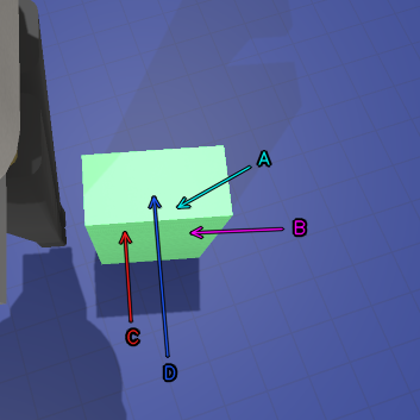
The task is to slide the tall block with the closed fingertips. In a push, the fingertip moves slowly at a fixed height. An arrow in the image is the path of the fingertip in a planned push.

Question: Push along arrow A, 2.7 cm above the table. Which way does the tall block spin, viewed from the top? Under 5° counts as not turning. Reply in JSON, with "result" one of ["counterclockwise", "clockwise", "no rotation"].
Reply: {"result": "no rotation"}
